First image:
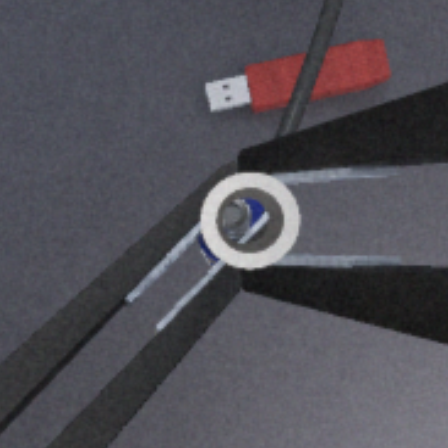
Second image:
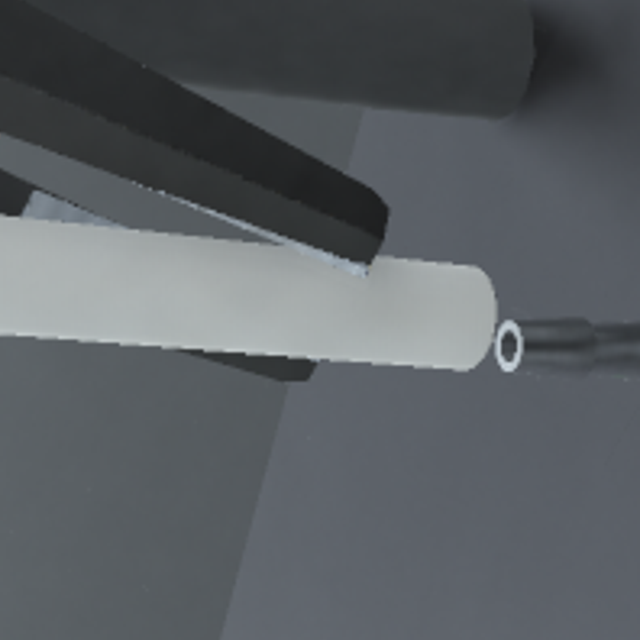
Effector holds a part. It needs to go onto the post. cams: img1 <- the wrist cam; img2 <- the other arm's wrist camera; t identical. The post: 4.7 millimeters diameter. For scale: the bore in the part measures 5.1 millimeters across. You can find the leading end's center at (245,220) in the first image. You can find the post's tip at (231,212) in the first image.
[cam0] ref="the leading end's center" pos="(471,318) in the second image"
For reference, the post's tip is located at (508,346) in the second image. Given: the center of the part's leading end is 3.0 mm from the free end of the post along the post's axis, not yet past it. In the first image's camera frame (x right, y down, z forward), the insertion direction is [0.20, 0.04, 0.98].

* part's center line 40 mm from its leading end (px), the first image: (248,220)
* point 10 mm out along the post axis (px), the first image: (231,205)
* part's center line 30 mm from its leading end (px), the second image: (73,281)
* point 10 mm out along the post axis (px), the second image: (384,342)
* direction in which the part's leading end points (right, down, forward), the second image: [0.89, 0.07, 0.45]
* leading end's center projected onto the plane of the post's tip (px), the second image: (507,319)
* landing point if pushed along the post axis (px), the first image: (245,222)
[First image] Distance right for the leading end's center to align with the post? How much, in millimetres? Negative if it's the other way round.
-2
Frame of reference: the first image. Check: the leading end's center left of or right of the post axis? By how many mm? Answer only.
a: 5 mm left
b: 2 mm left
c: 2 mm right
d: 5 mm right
c
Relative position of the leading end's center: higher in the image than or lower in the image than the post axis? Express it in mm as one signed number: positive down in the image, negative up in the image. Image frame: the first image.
1
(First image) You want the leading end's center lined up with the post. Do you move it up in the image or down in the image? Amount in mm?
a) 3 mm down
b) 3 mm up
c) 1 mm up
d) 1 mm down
c
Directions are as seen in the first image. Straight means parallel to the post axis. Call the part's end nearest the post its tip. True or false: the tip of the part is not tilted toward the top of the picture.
False
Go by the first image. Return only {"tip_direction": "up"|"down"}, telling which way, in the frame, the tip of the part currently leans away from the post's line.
{"tip_direction": "up"}
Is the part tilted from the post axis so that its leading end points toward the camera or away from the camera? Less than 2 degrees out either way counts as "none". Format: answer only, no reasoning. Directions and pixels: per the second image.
away
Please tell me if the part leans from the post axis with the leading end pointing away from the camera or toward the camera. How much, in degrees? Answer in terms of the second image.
away, 3 degrees
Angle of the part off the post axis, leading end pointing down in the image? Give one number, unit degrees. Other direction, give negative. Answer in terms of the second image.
3
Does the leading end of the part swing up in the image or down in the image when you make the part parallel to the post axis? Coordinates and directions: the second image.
up
